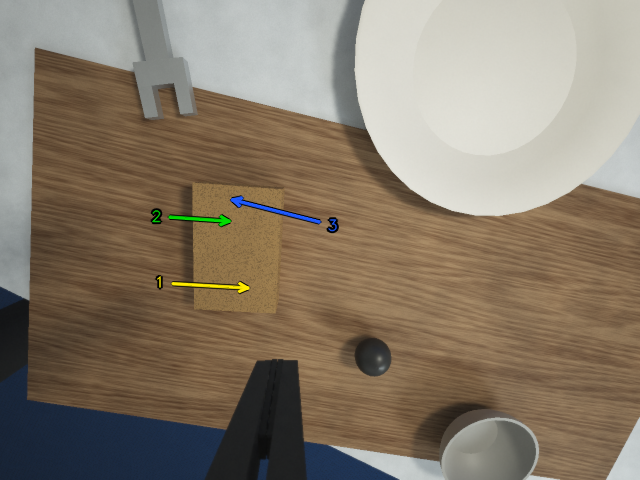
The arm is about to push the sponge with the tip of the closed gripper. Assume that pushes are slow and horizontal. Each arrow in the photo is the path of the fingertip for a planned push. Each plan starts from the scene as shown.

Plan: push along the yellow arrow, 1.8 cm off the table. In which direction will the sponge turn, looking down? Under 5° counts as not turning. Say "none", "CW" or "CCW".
CCW

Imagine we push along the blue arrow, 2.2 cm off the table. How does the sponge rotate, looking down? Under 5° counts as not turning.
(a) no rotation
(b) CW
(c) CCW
c
